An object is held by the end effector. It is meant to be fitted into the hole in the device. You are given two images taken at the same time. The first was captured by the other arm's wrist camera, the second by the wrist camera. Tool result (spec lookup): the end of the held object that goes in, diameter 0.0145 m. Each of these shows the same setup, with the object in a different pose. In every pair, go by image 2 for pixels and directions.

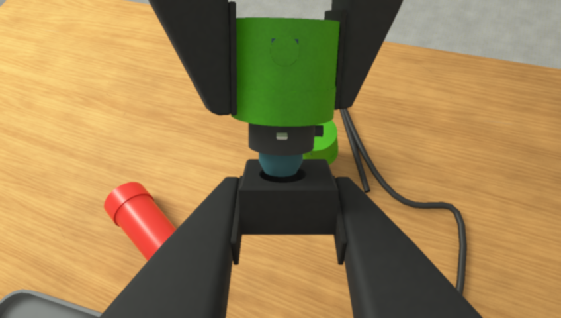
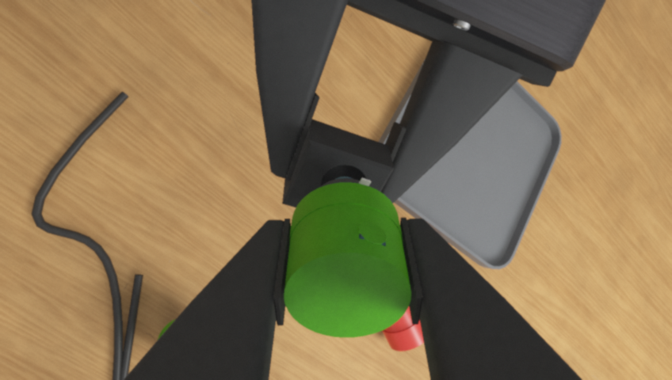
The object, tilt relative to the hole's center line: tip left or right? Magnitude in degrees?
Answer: right, 1.8 degrees
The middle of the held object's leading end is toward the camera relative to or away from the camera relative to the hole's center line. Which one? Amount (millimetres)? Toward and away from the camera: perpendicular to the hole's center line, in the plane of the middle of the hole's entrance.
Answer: away, 2.0 mm
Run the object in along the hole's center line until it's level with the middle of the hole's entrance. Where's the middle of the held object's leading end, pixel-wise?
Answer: (344, 189)
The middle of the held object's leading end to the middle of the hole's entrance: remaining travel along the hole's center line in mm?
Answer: 0.3 mm

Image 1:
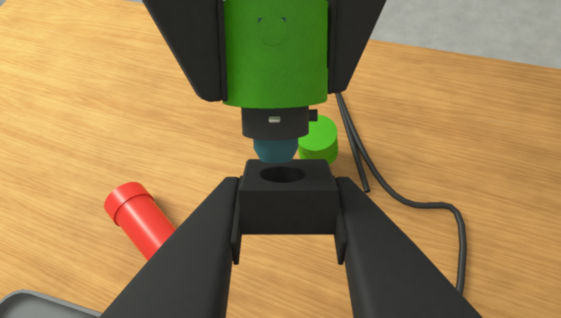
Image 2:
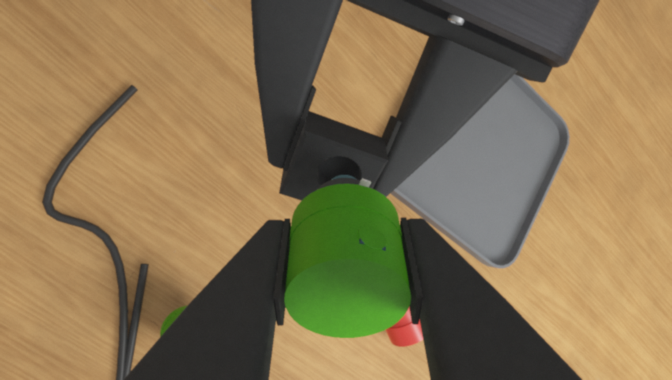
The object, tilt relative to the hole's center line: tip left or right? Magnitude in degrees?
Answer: 0.0 degrees
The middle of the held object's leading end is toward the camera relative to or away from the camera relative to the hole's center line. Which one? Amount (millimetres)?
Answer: away, 1.7 mm
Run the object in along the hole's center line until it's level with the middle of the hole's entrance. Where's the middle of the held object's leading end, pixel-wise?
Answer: (343, 179)
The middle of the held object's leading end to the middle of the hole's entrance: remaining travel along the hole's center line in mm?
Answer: 4.9 mm

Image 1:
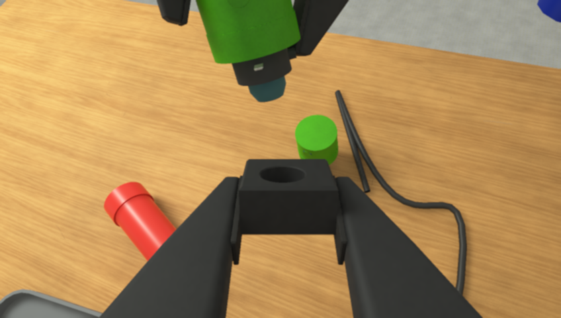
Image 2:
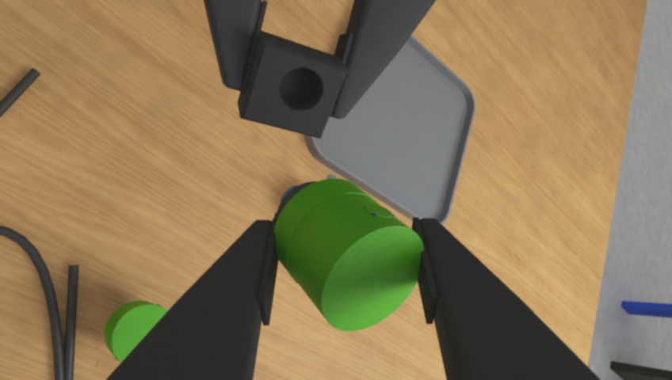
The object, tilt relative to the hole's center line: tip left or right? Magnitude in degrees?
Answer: left, 16.7 degrees
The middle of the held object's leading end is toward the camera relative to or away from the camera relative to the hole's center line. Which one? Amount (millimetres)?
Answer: away, 26.8 mm
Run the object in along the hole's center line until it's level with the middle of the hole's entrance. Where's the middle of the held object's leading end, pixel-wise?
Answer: (285, 170)
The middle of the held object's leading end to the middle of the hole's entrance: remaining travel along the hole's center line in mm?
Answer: 20.0 mm

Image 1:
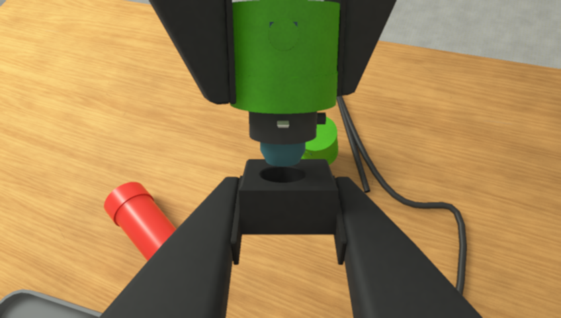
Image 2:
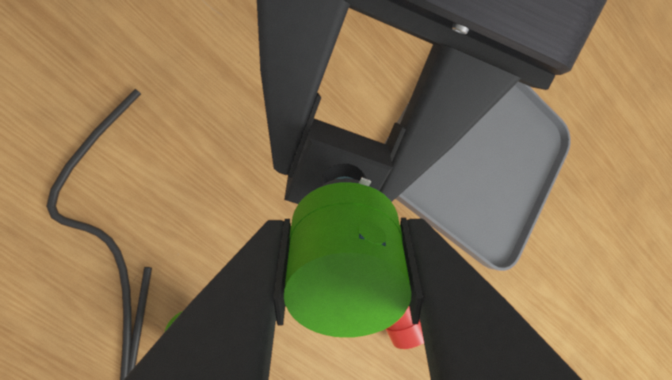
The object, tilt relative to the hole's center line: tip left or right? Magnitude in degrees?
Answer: 0.0 degrees
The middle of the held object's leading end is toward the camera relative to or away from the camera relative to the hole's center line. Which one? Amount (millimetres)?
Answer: 0.0 mm
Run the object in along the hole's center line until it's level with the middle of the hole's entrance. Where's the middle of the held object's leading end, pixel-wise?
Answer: (343, 182)
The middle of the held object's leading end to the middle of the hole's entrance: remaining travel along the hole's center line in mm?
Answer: 4.4 mm

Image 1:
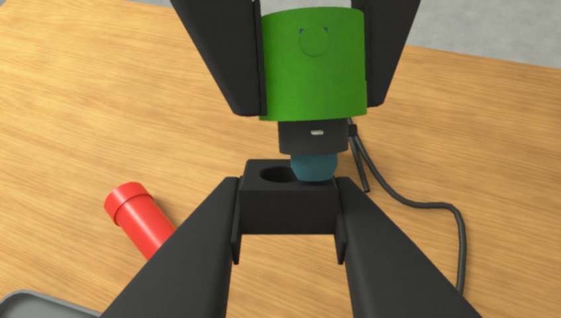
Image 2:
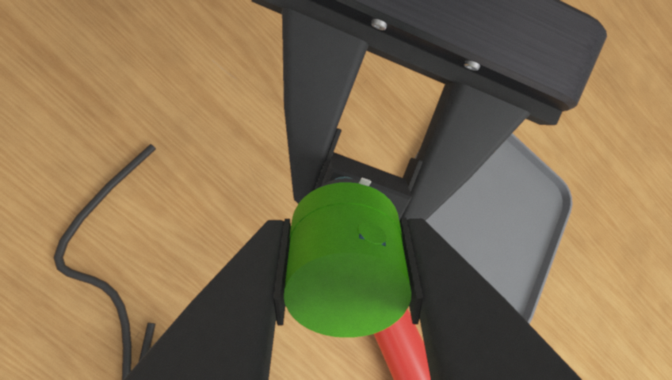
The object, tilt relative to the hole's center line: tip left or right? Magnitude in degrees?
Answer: right, 1.5 degrees
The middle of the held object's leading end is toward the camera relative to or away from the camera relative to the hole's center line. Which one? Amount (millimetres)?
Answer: toward, 10.0 mm
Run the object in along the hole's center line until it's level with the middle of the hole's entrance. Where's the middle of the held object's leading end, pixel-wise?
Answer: (344, 188)
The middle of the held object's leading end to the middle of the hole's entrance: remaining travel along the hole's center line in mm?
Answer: 1.1 mm
